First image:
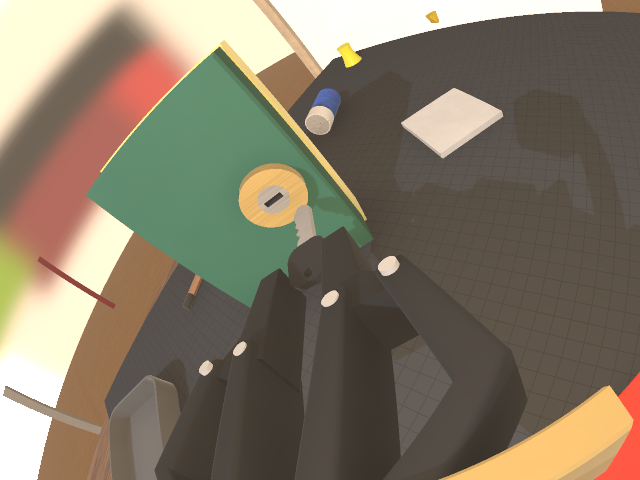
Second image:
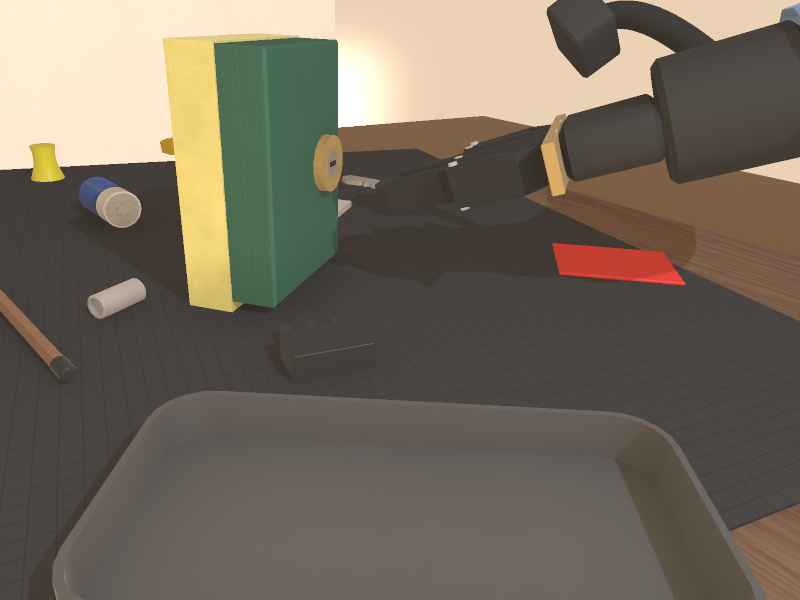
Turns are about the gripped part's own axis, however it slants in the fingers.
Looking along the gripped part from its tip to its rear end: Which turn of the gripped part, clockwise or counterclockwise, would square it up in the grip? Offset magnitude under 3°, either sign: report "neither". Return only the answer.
Counterclockwise
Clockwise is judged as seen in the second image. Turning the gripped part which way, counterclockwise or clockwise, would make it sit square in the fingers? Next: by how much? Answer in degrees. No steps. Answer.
Clockwise, 6.0°
